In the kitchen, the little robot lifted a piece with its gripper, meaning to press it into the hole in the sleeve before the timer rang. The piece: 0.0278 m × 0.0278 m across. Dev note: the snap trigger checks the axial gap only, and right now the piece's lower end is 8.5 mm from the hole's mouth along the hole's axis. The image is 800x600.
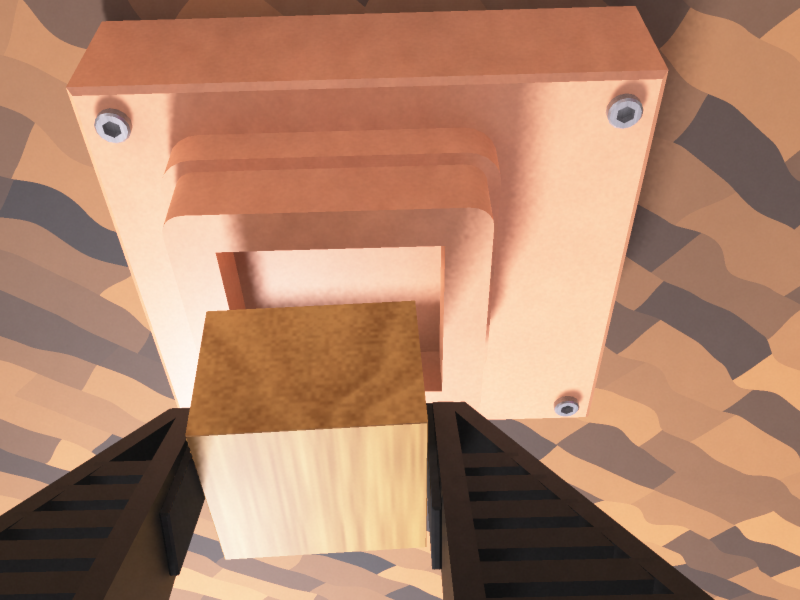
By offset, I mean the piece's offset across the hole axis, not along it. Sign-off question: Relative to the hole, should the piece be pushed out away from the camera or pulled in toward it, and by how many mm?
In toward the camera, 1.0 mm
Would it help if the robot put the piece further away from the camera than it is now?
No
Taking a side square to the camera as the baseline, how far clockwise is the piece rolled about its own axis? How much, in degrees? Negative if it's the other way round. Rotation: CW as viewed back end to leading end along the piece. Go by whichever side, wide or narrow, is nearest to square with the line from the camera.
-5
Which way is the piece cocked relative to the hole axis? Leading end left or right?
Left
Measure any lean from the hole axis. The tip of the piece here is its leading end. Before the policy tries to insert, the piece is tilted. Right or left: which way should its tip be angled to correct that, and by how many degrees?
Right, 2 degrees
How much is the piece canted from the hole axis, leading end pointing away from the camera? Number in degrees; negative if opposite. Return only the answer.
2
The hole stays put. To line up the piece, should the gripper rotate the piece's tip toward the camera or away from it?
Rotate the tip 2° toward the camera.
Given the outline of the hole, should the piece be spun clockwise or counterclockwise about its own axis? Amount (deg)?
0 degrees
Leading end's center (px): (319, 374)
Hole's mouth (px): (338, 328)
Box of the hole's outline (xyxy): [215, 245, 445, 396]
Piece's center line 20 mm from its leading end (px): (317, 493)
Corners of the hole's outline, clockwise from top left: (215, 252), (445, 245), (442, 391), (250, 396)
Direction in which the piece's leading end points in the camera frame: [-0.06, -0.68, 0.73]
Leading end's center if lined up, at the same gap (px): (336, 370)
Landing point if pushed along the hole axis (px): (322, 331)
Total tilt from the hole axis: 3 degrees
